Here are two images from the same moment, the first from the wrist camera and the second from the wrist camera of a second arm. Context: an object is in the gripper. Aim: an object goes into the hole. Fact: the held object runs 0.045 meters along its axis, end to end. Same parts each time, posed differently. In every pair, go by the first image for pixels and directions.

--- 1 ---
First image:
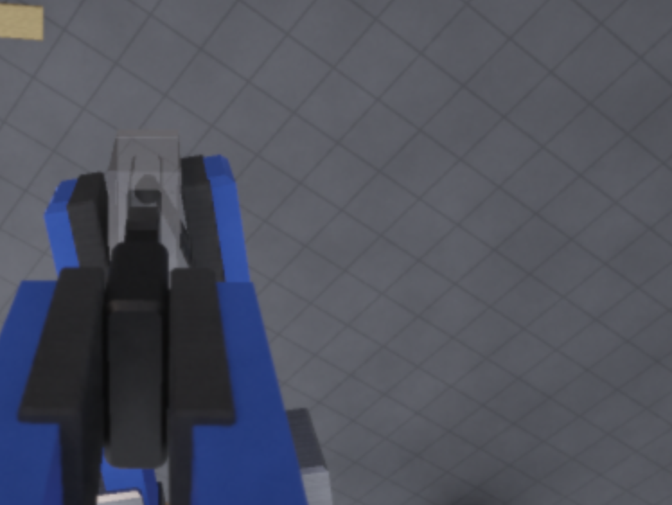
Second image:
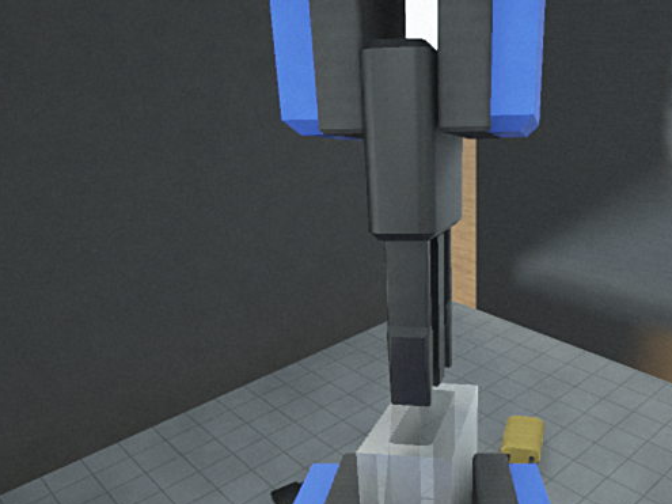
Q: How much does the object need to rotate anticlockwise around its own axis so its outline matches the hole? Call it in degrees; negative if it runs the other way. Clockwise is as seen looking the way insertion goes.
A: 0

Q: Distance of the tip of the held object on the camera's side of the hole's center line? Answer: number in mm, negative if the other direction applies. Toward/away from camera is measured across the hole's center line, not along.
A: 0.0

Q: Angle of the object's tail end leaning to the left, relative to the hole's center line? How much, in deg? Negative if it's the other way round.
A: 0
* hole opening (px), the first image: [144, 245]

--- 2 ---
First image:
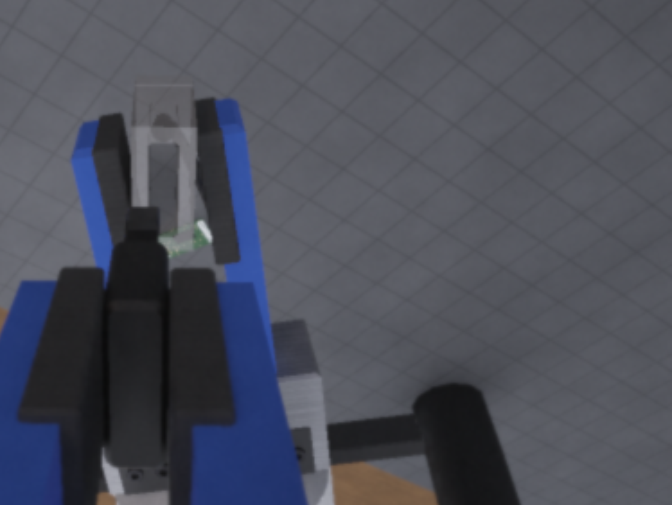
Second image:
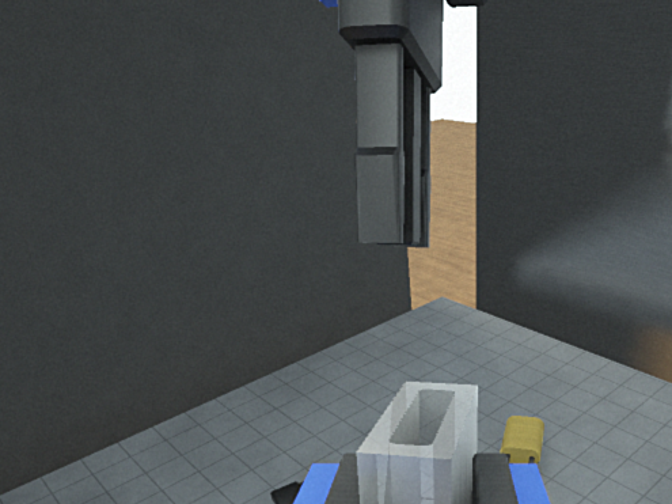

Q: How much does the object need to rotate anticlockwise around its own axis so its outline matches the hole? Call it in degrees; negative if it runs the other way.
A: 0

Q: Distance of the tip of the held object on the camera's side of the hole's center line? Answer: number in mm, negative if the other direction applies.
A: +0.1

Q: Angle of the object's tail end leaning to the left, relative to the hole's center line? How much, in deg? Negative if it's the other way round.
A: 0
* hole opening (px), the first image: [163, 191]

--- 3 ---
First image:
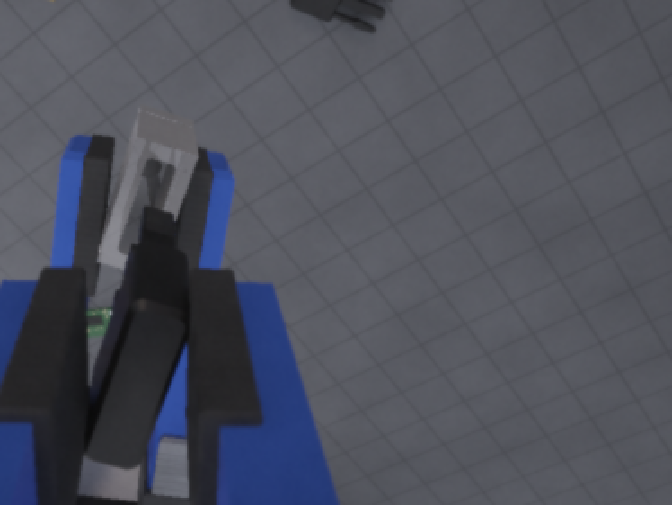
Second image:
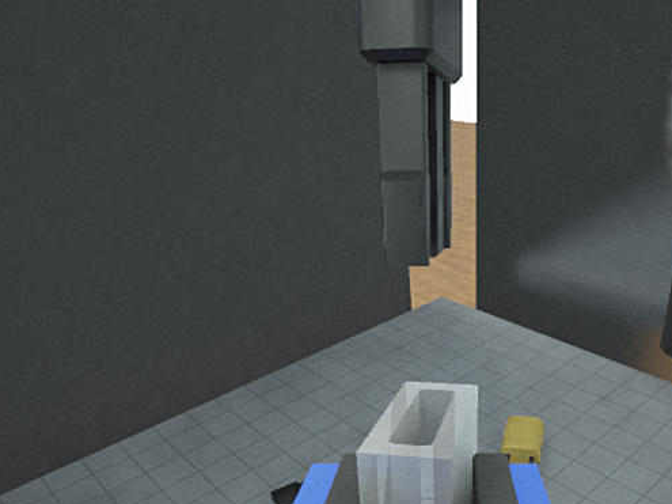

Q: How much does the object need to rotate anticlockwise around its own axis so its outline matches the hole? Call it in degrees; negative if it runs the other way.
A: 0

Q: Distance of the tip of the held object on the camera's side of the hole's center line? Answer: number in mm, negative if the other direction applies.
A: -0.1

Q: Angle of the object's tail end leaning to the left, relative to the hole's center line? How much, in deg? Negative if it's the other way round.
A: 0
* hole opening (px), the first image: [146, 210]
